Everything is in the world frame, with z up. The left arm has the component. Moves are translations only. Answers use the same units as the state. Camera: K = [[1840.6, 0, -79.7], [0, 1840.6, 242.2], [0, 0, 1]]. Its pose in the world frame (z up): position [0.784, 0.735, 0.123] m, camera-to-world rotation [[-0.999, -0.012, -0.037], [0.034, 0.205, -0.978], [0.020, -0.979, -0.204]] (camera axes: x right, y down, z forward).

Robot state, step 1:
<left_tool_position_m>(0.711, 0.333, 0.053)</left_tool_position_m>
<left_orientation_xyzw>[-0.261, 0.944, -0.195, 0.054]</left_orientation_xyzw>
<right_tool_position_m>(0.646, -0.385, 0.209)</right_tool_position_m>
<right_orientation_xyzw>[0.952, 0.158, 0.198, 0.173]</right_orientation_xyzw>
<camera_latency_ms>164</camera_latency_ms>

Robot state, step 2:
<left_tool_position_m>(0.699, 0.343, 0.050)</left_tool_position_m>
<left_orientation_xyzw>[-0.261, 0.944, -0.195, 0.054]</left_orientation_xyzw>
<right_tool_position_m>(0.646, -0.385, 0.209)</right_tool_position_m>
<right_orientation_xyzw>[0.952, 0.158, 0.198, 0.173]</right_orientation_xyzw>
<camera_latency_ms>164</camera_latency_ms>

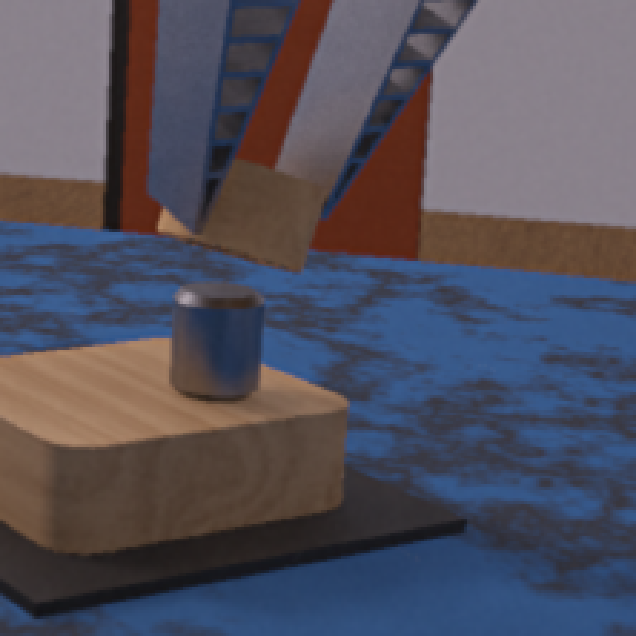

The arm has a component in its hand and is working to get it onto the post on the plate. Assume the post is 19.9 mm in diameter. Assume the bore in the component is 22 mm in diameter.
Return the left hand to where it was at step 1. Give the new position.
(0.711, 0.333, 0.053)

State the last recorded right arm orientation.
[0.952, 0.158, 0.198, 0.173]
